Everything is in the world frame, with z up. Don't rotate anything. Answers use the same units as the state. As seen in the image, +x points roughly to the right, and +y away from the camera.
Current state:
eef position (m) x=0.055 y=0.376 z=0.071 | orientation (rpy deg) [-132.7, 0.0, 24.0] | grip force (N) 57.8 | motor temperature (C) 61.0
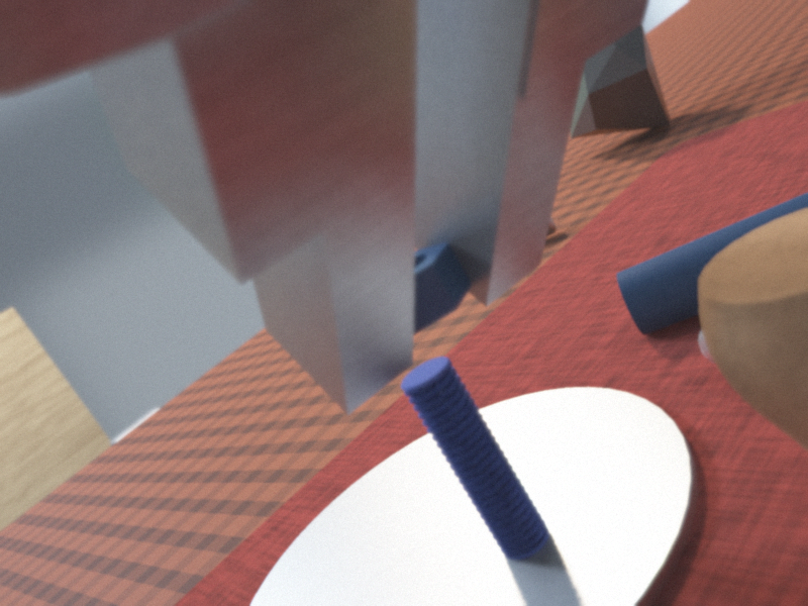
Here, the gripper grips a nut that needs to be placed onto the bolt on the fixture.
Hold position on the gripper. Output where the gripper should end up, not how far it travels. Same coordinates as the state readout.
x=0.055 y=0.376 z=0.071
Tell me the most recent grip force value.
57.8 N
